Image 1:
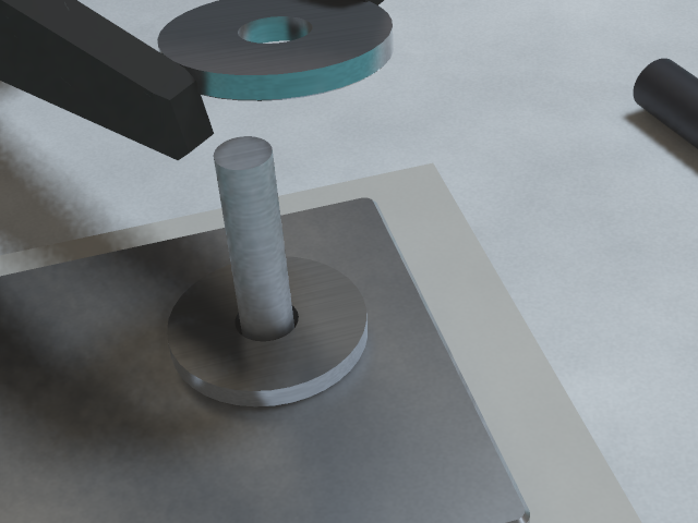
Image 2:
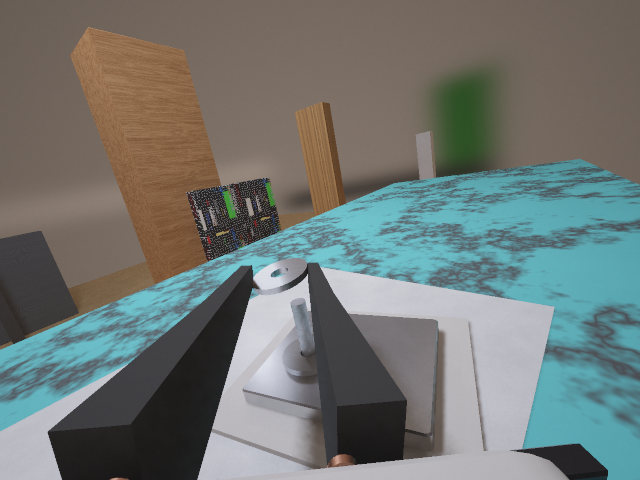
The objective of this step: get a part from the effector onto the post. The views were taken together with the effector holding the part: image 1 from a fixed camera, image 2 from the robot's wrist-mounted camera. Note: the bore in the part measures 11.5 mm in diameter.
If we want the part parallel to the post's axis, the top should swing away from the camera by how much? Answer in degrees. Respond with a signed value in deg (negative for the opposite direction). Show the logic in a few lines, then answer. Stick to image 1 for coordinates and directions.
If it were straight, the part would be seen about 60° from end-on
It's seen about 69° from end-on
Its top leans 69 - 60 = 9° away from the camera, so its lower end points towards the camera
Answer: -9
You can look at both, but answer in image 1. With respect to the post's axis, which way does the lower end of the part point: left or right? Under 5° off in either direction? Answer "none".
none
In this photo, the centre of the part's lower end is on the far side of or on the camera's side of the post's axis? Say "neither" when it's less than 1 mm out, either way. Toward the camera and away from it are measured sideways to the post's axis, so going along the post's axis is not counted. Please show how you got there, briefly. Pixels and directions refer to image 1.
Image 1: lower end at (277, 54), post at (242, 152)
Image 2: lower end at (281, 278), post at (297, 301)
Let g be the gap along the axis, d the offset away from image 1's camera, and s the offset to the right in image 1
s ≈ 7.4 mm
In image 1 it looks 14.2 mm out along the axis: 0.83 g + 0.56 d - 0.01 s = 14.2
In image 2 it looks 16.3 mm out along the axis: 0.9 g - 0.32 d + 0.3 s = 16.3
Solving: g = 16.2 mm, d = 1.5 mm
Answer: Far side
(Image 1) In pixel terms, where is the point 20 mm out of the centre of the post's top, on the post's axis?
(227, 43)
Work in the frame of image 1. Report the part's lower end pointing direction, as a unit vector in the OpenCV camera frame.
[0.06, 0.86, 0.51]
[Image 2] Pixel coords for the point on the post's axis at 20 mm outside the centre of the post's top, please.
(290, 272)
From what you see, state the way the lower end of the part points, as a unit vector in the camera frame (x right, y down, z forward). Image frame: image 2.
[0.28, 0.89, 0.35]
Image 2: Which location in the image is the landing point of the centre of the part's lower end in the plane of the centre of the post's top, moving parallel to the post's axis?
(287, 301)
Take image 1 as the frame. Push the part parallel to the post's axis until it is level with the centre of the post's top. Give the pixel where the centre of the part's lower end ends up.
(287, 141)
